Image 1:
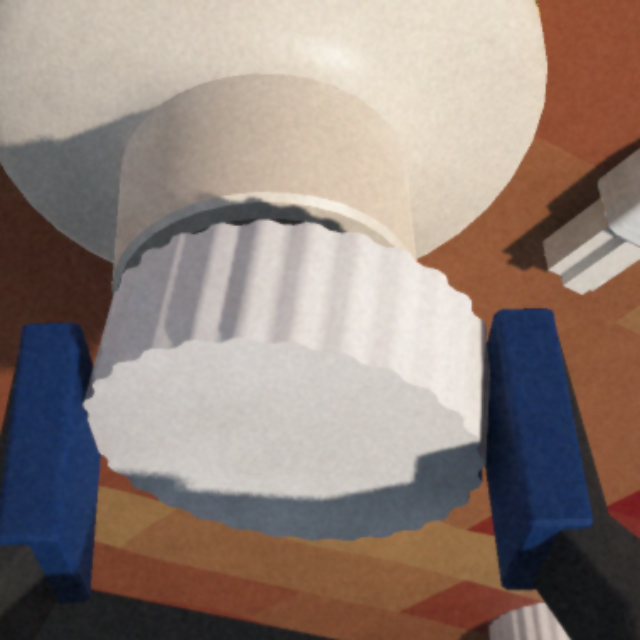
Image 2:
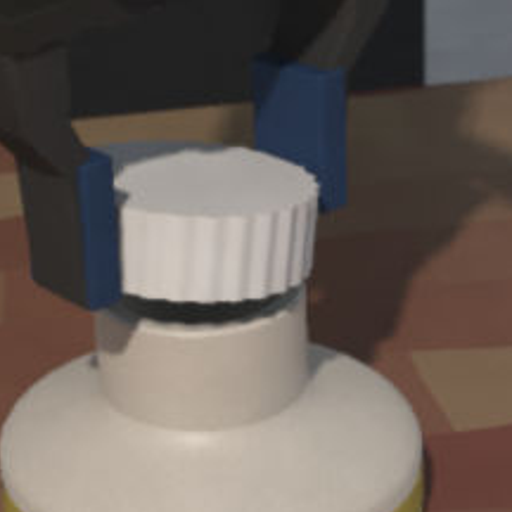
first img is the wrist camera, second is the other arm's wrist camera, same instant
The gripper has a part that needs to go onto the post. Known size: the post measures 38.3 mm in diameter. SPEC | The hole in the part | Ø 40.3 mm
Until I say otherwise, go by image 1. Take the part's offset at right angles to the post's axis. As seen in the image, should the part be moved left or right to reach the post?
Left

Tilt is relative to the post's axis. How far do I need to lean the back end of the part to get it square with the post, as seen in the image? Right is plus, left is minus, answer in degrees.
9.4°
